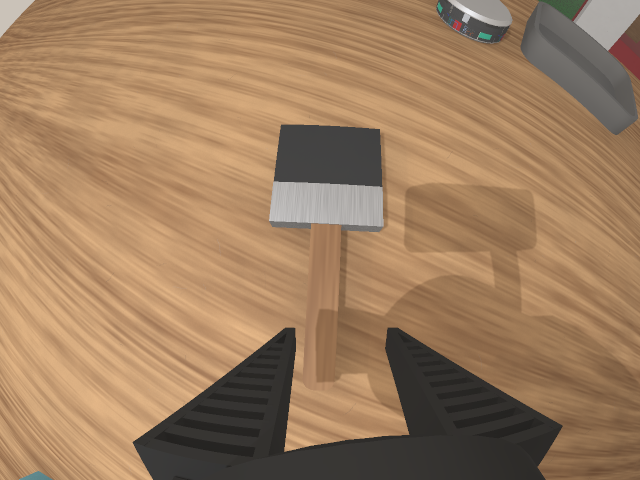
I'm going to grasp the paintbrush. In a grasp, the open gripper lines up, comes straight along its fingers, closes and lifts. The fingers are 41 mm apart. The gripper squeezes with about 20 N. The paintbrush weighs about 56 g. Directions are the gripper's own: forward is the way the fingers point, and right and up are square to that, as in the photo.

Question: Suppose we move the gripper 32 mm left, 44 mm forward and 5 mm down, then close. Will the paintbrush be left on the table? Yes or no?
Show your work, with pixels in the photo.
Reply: Open fingertips: [249, 307] and [317, 309]
Their height above the table: 5 mm
Way in: a finger hits the paintbrush at [322, 326].
Answer: Yes

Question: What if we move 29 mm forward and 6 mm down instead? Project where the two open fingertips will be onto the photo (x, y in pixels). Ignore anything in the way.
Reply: [300, 321] and [374, 321]

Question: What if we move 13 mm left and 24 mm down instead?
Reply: [269, 378] and [354, 380]
